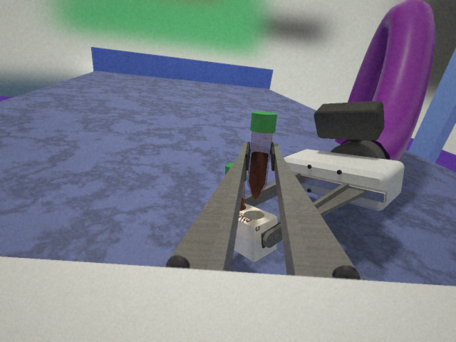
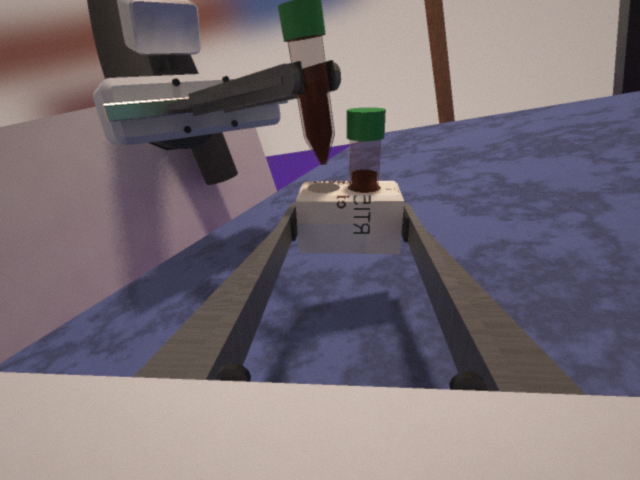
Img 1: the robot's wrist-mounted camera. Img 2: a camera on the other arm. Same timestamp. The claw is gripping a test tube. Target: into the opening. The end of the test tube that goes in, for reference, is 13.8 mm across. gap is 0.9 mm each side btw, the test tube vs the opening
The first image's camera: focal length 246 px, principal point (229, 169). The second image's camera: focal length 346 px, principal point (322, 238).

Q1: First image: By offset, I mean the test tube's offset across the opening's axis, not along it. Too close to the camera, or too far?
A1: Too far.

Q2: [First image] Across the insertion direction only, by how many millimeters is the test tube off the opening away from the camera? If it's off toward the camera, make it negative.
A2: +1.5 mm

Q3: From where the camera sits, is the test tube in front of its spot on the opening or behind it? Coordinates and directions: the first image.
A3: behind

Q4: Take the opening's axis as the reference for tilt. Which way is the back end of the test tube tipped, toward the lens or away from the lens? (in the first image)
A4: Toward the lens

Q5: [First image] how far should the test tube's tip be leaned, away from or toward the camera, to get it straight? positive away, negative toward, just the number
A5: -4.6°

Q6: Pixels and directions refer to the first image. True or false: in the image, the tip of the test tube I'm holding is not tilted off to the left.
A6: False

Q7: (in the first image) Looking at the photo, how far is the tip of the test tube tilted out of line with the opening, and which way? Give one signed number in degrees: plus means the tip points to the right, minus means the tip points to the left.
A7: -5.2°
